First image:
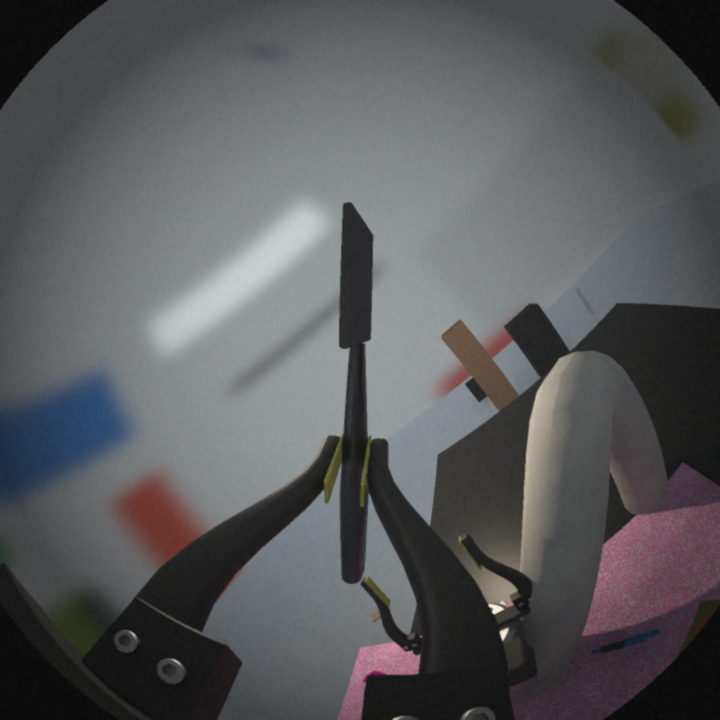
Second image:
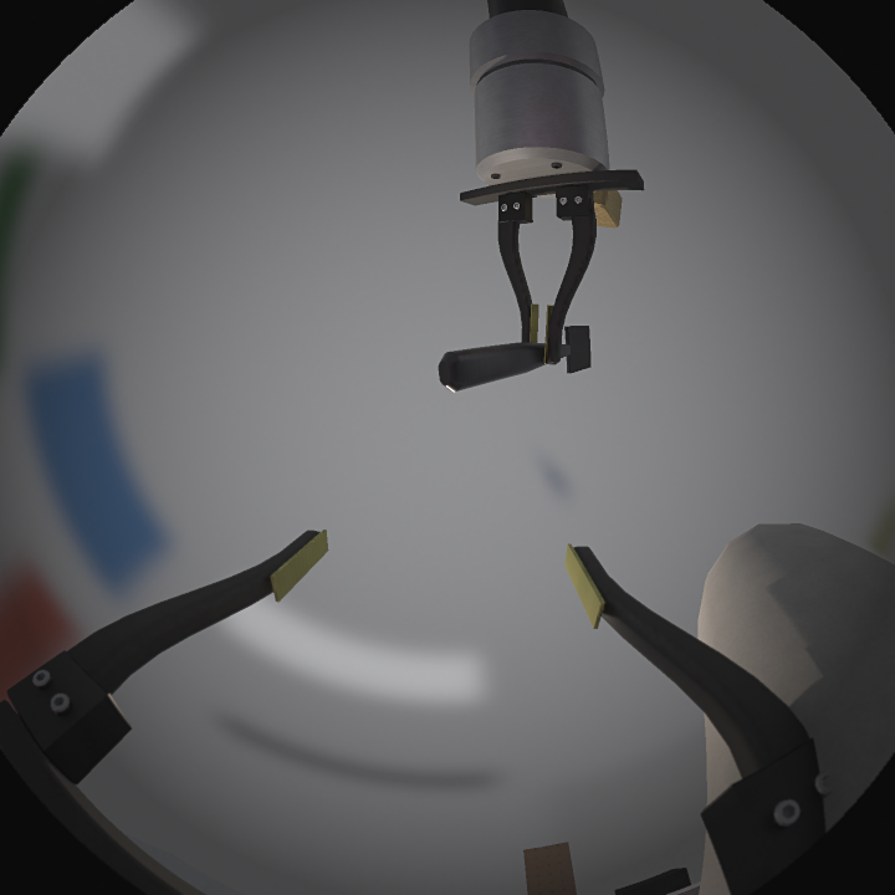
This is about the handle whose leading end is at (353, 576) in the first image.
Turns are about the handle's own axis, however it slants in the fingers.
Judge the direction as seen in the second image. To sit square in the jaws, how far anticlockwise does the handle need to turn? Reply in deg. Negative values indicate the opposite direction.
-8
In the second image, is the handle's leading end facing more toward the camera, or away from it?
toward
